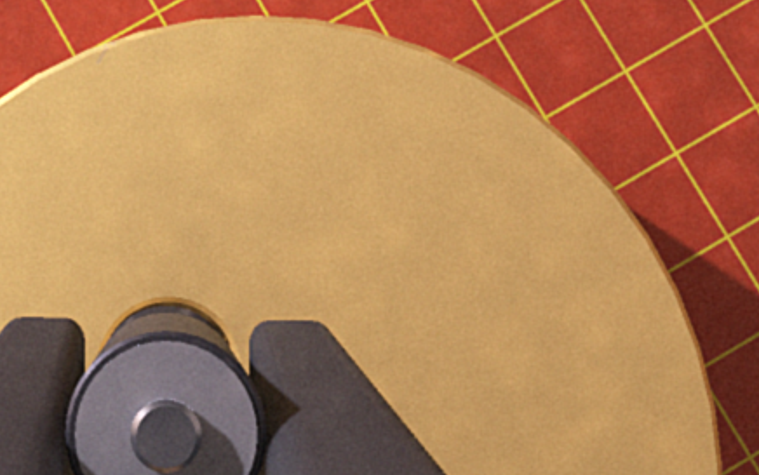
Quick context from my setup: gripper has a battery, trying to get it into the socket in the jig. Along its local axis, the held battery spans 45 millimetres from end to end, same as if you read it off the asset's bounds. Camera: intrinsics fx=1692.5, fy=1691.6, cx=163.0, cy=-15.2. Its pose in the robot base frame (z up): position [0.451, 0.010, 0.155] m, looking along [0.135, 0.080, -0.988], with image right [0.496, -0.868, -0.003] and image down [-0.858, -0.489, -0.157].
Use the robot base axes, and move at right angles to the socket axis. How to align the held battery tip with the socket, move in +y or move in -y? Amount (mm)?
-y, 0.2 mm
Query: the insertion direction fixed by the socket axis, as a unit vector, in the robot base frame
[0.00, 0.00, -1.00]
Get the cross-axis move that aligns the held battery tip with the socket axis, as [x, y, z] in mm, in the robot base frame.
[0.0, -0.2, 0.0]
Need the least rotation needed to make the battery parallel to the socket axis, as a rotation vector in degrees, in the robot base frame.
[0, 0, 0]
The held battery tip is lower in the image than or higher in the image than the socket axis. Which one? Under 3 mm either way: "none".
none
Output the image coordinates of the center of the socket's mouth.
(168, 370)
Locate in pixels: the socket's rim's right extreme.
(235, 370)
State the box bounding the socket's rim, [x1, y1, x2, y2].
[102, 302, 234, 438]
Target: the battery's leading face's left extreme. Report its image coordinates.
(101, 374)
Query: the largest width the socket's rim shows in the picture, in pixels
137 px
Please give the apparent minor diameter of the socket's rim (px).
133 px
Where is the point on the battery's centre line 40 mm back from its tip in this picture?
(166, 426)
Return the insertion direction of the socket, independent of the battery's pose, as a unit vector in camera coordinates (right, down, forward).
[0.00, 0.16, 0.99]
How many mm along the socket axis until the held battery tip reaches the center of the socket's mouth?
Hard to tell when looking along the axis: roughly 0 to 15 mm. A side view would help.
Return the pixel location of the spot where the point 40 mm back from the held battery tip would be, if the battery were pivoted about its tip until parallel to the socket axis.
(166, 426)
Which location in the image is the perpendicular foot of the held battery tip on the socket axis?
(168, 376)
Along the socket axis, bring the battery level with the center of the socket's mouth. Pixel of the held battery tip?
(166, 368)
